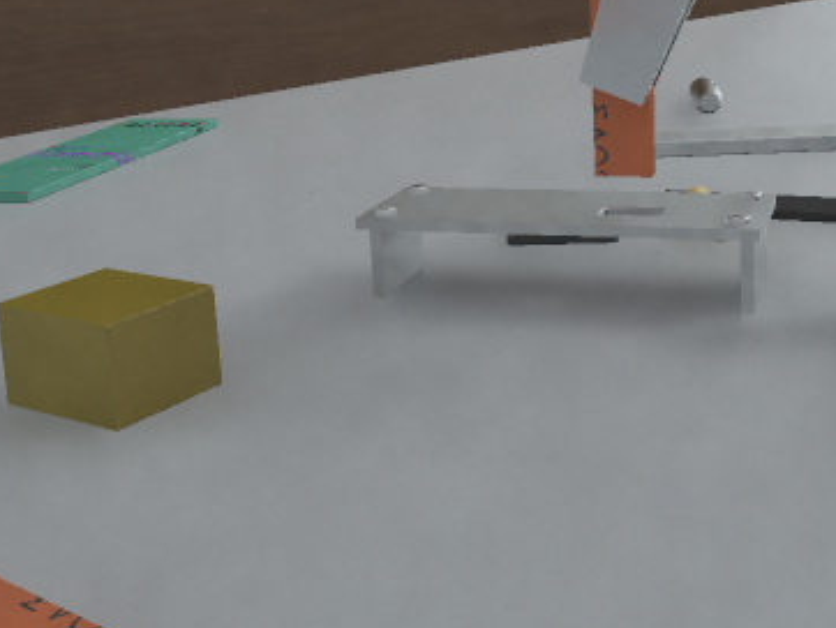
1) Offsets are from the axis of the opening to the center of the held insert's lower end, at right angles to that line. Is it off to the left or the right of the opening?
left

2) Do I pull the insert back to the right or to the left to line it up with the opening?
right
